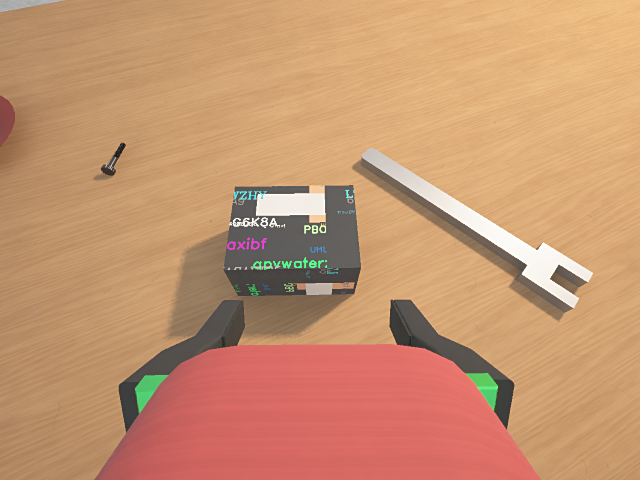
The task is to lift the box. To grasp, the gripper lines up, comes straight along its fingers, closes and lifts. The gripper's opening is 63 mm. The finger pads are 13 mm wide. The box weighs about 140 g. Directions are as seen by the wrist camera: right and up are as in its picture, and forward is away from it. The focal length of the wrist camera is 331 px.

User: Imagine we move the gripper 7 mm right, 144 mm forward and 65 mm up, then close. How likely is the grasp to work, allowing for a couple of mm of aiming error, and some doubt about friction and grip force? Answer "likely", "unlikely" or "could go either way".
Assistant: unlikely

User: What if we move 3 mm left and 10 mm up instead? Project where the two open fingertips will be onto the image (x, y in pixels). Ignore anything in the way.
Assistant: [238, 291] and [383, 291]

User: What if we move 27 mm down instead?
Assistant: [244, 376] and [389, 375]
